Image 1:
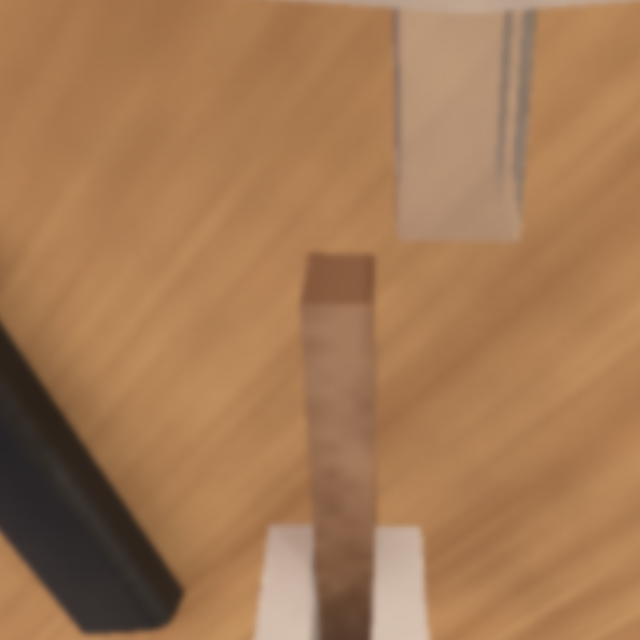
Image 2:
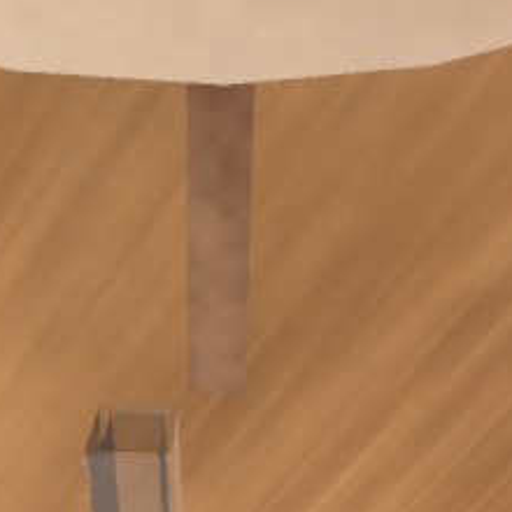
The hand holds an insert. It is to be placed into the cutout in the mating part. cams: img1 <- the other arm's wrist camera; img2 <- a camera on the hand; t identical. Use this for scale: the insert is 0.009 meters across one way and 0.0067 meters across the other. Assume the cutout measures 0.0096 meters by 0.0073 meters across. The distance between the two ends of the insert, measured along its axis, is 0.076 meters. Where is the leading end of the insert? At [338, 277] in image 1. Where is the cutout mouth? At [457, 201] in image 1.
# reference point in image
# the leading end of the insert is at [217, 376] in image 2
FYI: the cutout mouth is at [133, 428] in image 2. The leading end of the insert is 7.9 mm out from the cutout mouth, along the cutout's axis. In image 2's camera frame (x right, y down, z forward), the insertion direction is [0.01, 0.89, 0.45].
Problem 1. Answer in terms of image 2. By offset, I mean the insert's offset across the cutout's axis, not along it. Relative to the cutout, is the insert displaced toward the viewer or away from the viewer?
Toward the viewer

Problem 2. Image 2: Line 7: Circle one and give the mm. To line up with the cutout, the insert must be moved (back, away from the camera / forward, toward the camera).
Back, away from the camera, 1.8 mm

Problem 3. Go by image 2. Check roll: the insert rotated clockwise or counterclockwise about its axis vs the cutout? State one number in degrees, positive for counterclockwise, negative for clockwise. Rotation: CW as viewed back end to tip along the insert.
-1
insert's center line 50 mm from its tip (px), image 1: [348, 608]
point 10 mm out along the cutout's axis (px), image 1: [454, 291]
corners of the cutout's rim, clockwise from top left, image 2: [110, 410], [164, 410], [158, 448], [99, 447]
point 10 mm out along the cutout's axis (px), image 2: [128, 358]
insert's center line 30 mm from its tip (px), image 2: [221, 122]
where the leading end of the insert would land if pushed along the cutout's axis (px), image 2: [218, 431]
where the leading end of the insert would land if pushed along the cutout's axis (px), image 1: [334, 204]

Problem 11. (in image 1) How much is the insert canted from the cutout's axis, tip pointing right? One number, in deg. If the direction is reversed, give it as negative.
1
